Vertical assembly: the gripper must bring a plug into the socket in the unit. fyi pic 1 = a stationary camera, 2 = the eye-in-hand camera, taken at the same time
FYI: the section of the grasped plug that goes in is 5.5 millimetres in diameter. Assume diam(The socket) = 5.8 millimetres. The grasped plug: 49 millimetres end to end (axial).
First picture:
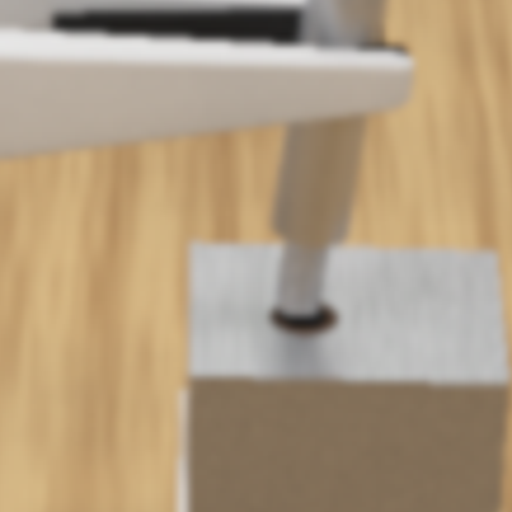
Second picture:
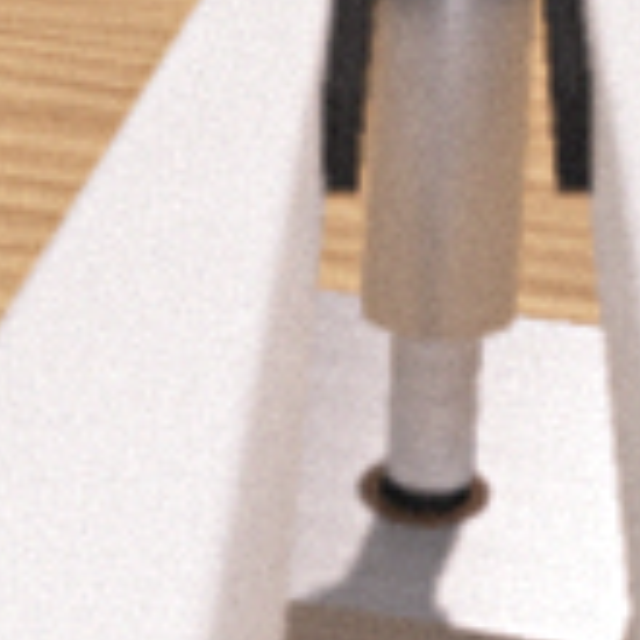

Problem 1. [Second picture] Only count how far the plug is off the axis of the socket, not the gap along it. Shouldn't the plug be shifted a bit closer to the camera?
No
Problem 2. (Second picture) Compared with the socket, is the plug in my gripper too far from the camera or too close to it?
It's too close to the camera.
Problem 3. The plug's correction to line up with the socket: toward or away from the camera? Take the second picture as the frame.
Away
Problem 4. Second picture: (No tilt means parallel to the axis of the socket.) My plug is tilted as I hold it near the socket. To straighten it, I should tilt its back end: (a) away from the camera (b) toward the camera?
b
